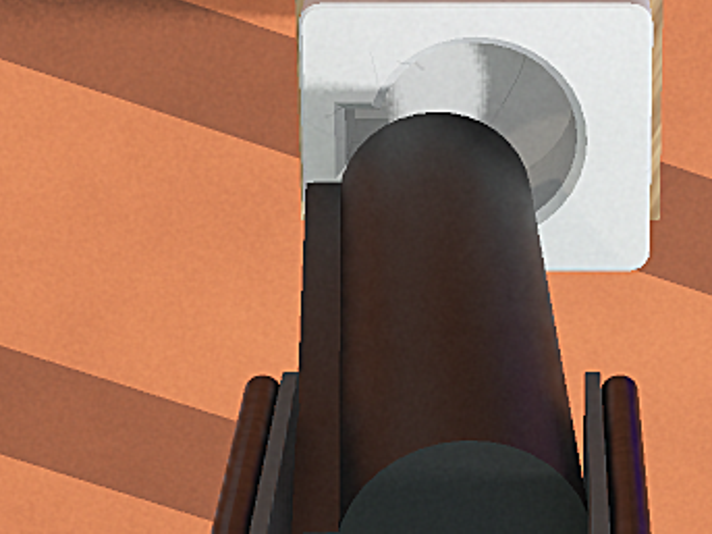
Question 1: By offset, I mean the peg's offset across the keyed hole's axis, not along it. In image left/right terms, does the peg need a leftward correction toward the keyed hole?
No
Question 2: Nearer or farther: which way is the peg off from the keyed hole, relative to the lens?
Farther
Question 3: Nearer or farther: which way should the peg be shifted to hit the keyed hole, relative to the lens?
Nearer
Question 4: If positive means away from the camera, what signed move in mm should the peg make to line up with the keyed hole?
-4.5 mm
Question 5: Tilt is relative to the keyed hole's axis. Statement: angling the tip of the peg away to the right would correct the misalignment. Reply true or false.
true
